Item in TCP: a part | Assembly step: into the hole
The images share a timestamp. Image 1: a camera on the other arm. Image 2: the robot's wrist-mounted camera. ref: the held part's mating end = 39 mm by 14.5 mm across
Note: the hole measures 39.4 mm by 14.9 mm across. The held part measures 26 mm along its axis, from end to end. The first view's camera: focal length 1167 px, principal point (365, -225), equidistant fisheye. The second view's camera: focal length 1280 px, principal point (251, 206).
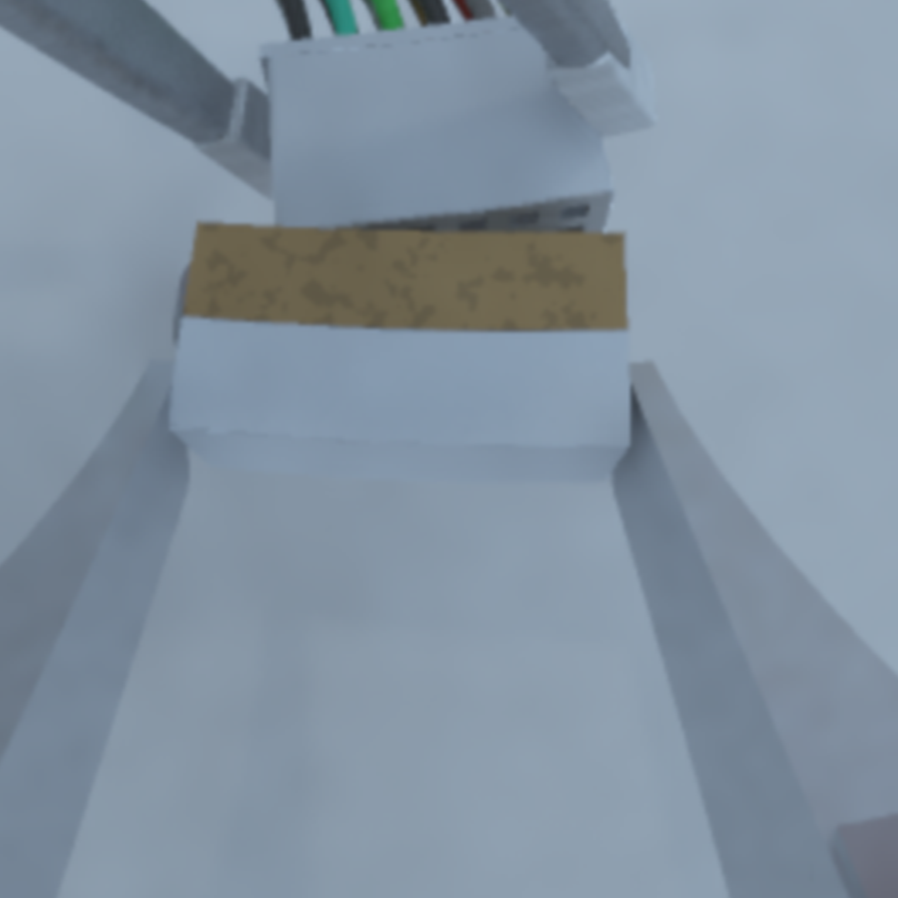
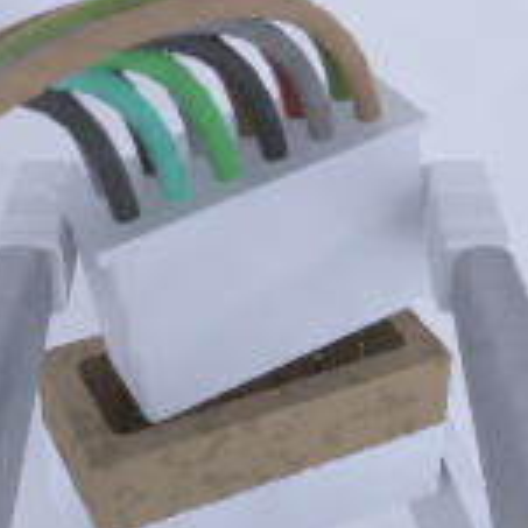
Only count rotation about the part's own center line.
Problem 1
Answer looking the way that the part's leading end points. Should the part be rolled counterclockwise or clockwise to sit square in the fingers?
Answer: Clockwise

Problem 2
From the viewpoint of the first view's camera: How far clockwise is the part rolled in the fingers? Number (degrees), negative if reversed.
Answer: +26

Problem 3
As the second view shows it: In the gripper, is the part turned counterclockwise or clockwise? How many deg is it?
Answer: Counterclockwise, 26°
